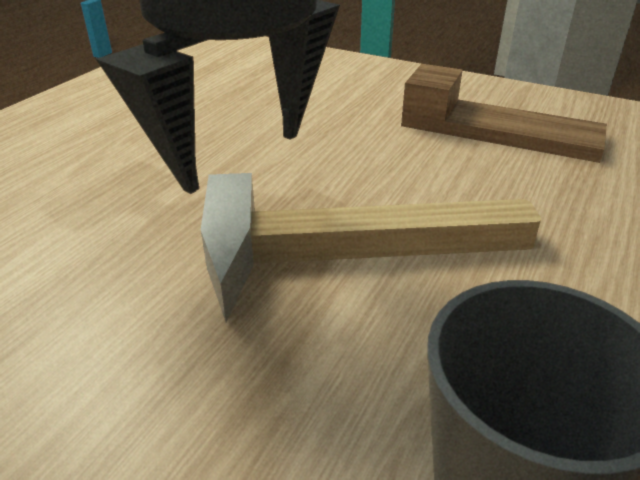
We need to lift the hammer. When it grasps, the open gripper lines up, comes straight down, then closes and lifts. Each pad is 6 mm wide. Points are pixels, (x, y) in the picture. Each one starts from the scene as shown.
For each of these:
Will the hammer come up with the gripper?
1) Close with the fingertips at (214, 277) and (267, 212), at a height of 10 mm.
No
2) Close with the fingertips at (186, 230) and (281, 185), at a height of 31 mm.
No
